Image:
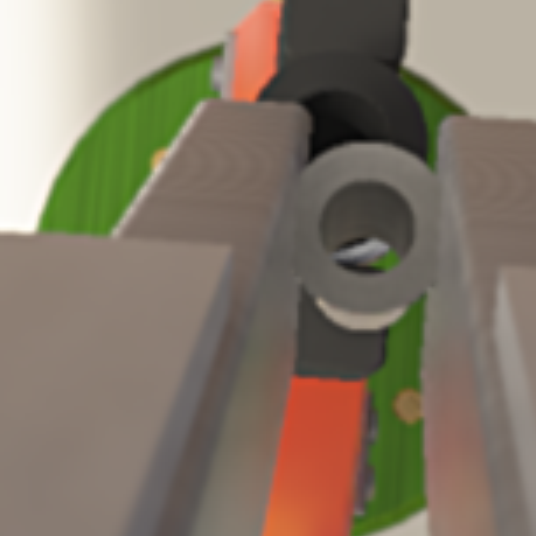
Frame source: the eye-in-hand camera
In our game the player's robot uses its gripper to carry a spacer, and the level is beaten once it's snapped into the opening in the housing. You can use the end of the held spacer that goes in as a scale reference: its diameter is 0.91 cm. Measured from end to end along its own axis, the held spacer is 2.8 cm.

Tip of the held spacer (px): (364, 277)
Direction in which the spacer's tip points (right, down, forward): [0.03, 0.21, 0.98]
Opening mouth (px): (336, 140)
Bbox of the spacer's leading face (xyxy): [311, 225, 416, 330]
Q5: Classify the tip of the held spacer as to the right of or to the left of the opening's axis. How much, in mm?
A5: Right, 2.2 mm
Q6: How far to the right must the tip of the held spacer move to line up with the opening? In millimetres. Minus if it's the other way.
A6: -2.2
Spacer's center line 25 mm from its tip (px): (367, 232)
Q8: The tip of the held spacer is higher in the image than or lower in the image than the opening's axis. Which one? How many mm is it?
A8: Lower, 12.3 mm
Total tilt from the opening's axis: 4.4°
